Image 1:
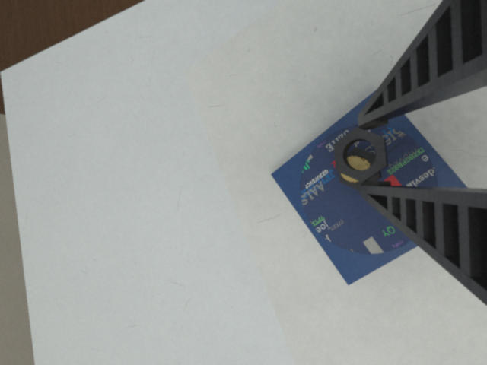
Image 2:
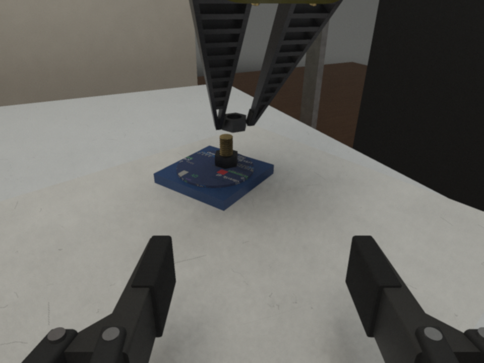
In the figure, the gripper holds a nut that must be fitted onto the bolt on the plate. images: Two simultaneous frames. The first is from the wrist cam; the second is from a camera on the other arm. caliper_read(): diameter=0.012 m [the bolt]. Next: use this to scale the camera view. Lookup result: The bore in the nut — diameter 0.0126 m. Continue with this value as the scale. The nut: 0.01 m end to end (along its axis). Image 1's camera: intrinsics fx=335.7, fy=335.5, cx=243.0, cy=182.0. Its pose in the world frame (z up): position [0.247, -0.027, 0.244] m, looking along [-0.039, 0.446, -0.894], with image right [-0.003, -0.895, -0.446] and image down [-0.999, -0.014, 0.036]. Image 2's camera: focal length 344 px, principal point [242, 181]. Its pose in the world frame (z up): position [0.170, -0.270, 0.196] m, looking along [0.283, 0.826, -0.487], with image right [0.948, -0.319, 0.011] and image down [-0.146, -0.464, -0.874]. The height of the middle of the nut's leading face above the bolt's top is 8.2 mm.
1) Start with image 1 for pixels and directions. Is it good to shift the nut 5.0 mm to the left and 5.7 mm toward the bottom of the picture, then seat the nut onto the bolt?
Yes. It's already straight, so go ahead.
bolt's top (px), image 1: [352, 169]
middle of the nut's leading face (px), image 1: [362, 155]
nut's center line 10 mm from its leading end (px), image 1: [359, 154]
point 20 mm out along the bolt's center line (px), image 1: [345, 169]
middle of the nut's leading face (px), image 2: [234, 128]
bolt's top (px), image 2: [226, 136]
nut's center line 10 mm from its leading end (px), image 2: [234, 116]
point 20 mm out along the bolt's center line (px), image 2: [225, 113]
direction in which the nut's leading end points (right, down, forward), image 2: [-0.01, 0.87, 0.49]
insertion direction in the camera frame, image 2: [-0.01, 0.87, 0.49]
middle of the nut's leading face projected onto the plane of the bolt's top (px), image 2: [234, 137]
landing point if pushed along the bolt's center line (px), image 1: [364, 156]
